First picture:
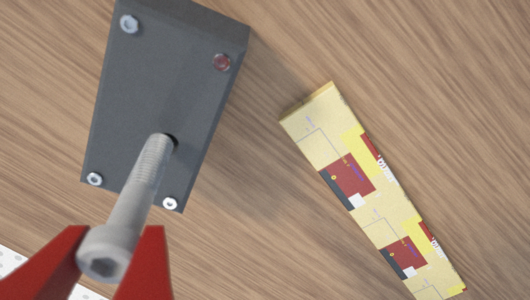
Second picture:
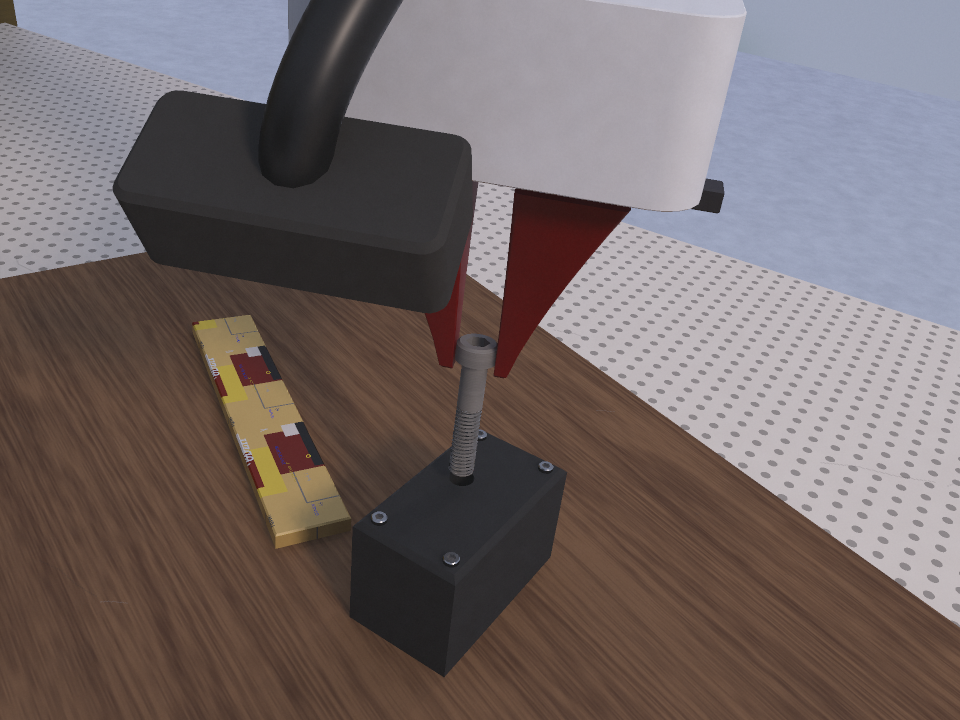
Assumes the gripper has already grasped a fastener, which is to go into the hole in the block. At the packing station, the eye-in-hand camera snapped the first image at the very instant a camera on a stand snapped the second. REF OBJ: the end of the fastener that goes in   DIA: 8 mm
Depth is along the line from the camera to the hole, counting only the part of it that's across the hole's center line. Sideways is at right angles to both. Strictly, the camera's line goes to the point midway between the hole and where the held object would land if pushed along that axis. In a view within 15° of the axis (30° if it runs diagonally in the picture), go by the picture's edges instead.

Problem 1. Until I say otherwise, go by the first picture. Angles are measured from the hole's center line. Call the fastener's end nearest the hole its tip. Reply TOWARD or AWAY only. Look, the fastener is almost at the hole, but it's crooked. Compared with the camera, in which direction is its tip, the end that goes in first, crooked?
TOWARD

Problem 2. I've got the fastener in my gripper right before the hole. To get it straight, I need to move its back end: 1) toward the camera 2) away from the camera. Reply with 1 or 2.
1

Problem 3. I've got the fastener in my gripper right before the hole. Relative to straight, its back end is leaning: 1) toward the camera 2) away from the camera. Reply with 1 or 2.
2

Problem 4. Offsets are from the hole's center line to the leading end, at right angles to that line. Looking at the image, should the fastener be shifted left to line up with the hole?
No

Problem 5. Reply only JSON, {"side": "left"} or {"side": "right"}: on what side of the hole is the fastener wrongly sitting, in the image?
{"side": "left"}

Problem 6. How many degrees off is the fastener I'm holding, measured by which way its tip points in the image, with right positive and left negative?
-3°

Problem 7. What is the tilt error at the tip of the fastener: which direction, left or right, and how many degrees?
Left, 3°

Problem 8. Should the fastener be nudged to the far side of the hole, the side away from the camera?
Yes

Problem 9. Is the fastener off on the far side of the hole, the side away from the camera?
No
